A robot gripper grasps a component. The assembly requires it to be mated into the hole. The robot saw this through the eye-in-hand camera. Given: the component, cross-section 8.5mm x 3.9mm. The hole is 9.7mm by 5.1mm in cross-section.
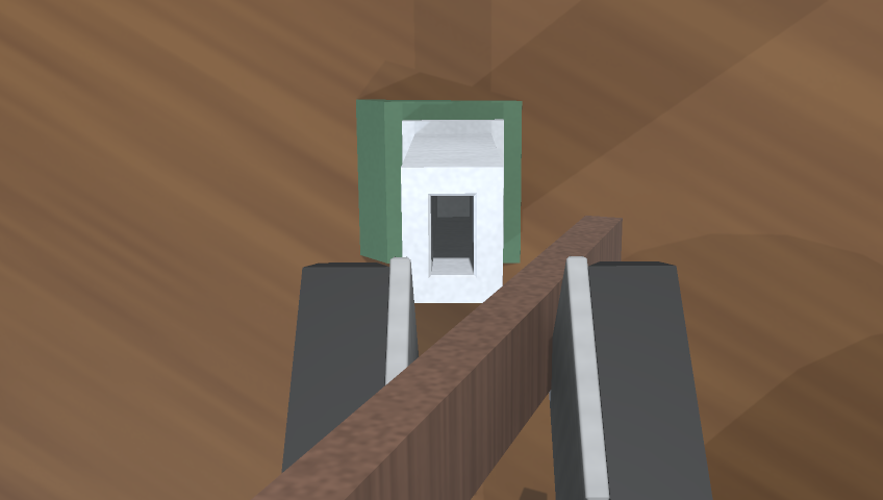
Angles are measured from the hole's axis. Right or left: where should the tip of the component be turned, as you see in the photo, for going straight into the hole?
left
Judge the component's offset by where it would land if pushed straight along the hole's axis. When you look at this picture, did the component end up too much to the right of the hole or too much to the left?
right
